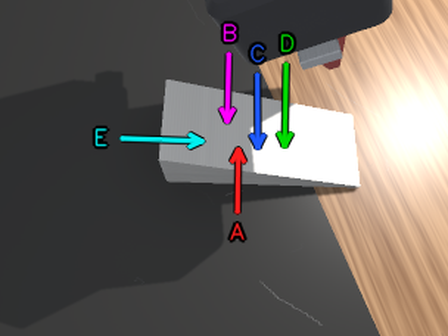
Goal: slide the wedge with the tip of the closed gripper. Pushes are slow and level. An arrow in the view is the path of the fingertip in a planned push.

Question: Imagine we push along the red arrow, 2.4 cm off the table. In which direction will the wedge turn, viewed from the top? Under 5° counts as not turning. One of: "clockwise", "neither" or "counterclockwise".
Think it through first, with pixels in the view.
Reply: The push goes from (237, 211) to (238, 149).
In the view, it goes mostly up.
The center of mass is at (236, 139). Projected to the push's height, it's at (237, 132).
The push's line passes through the center of mass.
Pushing up, through the center of mass, slides it with almost no turn.
Answer: neither
